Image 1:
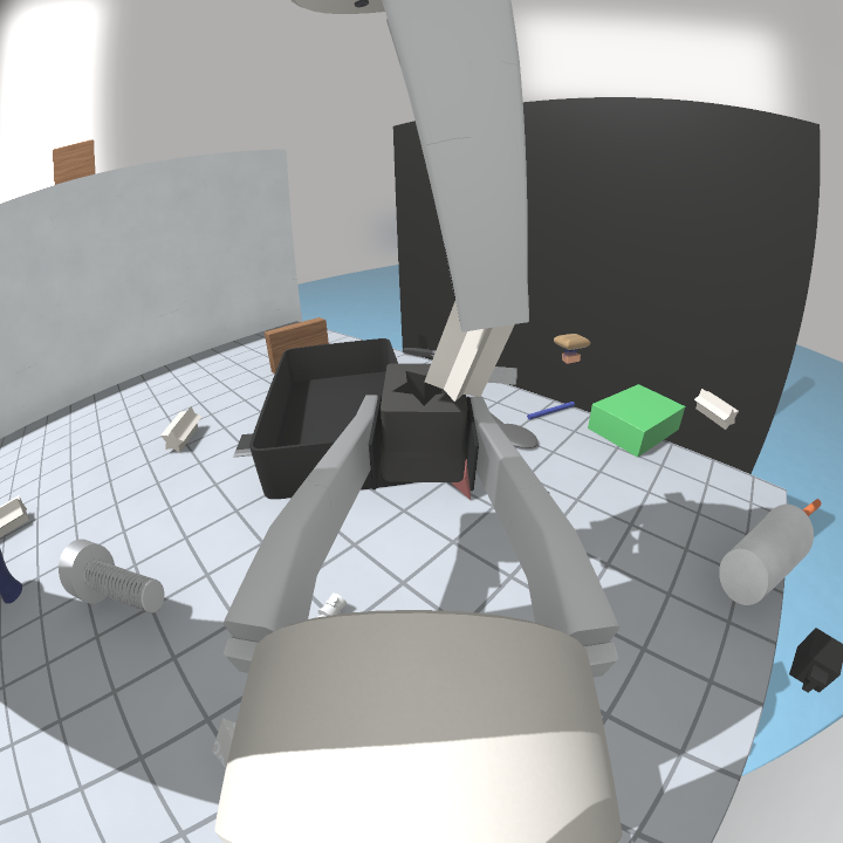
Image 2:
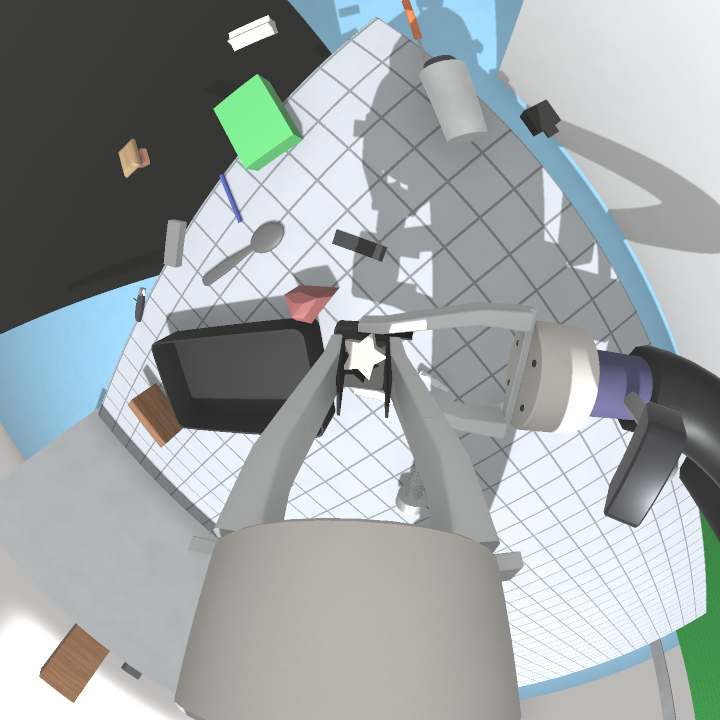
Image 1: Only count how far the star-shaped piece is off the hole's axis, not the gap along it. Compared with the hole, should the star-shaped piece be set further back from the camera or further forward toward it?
Further back
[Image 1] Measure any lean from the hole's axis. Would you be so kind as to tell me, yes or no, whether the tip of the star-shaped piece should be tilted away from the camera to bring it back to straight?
Yes
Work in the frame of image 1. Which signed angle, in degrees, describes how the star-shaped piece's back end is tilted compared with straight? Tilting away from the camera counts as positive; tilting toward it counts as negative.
+3°
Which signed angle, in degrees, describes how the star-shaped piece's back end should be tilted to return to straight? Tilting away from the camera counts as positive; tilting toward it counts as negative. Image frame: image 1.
-3°
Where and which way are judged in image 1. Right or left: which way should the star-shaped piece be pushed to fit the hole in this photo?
It should be pushed to the left.
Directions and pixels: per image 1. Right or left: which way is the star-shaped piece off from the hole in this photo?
It's off to the right.
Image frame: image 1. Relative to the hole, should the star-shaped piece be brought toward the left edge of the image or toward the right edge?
It should be brought toward the left edge.
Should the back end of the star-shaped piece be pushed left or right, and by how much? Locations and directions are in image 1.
Left, 17°
